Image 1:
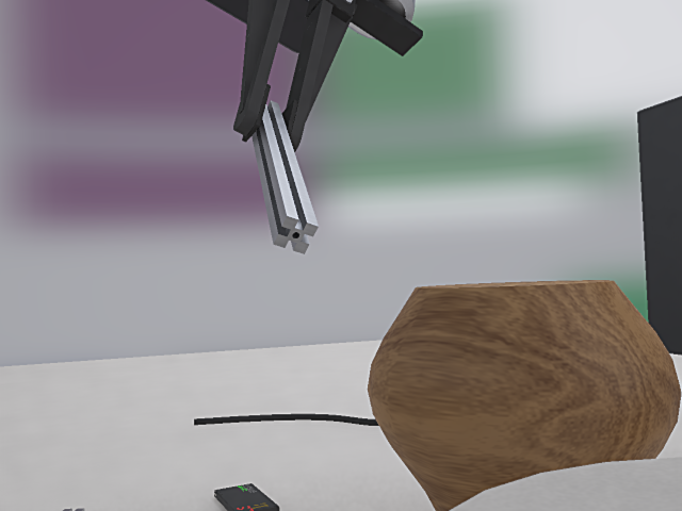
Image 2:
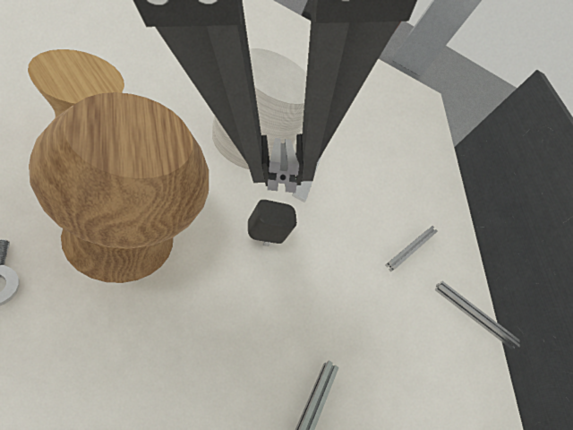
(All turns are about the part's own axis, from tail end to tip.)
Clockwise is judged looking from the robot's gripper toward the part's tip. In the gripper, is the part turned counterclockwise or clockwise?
Clockwise
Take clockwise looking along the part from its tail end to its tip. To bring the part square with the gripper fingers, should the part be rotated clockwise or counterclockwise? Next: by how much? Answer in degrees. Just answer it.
8° counterclockwise
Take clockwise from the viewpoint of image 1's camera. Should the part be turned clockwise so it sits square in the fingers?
Yes
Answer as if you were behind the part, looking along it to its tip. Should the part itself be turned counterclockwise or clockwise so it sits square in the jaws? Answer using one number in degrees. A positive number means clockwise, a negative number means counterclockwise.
-8
